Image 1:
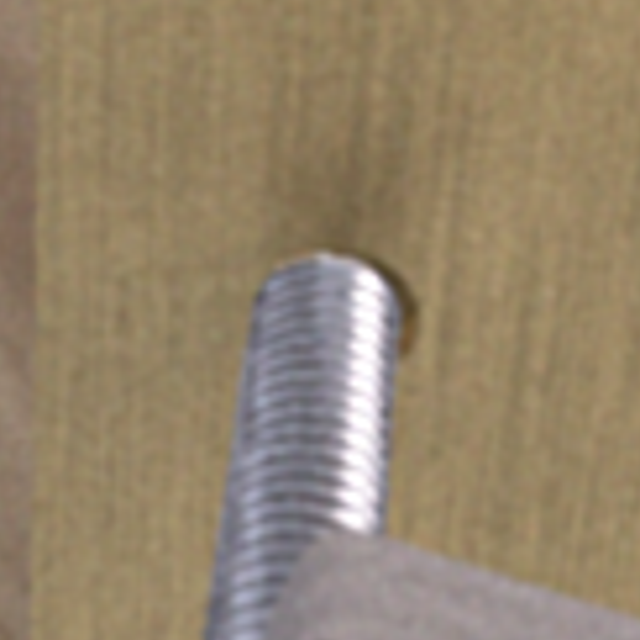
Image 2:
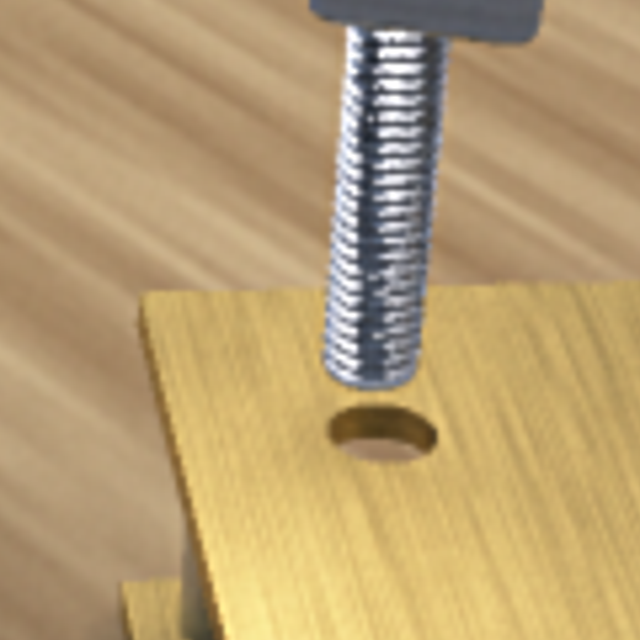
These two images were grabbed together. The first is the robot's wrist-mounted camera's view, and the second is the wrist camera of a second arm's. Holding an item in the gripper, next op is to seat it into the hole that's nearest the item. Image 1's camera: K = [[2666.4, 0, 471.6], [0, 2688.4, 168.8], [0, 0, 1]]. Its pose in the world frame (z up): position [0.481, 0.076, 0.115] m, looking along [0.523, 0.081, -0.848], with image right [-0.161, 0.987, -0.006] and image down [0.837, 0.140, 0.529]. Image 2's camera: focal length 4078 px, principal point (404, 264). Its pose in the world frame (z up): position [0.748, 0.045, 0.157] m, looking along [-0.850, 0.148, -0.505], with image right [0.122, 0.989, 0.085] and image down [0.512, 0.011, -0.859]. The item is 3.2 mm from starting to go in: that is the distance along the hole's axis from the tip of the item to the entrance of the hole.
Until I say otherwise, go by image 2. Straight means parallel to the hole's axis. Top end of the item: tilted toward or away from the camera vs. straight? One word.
toward
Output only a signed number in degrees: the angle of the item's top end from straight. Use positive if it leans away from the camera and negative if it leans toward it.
-2
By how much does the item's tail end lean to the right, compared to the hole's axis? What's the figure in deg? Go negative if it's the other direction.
0
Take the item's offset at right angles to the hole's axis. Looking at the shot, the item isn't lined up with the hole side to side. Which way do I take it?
Right
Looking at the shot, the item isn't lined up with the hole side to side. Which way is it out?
Left
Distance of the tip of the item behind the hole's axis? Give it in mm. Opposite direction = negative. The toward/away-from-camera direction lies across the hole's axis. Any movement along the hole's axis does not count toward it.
2.3
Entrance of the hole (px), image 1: (339, 318)
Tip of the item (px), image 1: (325, 311)
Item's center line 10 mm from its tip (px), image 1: (308, 475)
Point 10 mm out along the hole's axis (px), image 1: (326, 470)
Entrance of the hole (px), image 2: (382, 433)
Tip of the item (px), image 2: (369, 367)
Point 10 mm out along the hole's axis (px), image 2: (396, 291)
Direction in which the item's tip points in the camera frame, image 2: [-0.08, 0.84, 0.53]
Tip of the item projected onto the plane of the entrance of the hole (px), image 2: (365, 411)
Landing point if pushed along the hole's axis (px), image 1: (329, 266)
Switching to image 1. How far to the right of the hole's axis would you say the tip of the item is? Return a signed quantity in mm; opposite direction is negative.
-0.6
